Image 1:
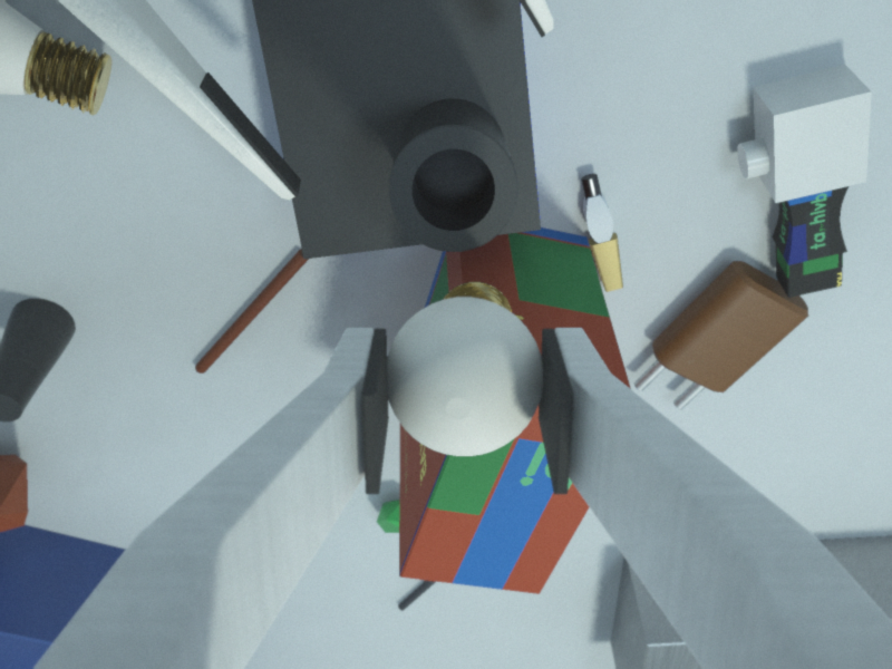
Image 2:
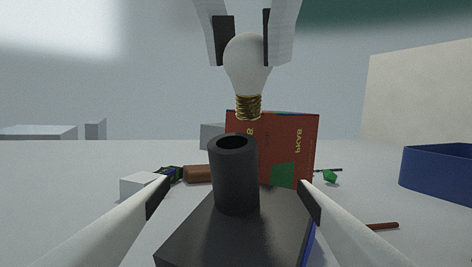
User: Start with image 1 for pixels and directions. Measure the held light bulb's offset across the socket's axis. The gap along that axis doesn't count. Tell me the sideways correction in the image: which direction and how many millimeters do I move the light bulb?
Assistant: Left, 3 mm

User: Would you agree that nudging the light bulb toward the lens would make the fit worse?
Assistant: No

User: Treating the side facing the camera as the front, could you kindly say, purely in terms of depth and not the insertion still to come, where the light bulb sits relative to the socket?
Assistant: Behind it

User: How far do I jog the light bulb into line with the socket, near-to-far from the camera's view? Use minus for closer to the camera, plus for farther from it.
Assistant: -28 mm

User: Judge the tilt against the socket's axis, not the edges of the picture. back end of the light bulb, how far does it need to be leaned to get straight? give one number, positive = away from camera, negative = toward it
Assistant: +3°

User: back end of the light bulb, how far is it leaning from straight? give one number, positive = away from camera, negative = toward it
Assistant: -3°

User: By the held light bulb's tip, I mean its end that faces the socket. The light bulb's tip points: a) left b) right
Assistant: b

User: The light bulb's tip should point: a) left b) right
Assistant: a
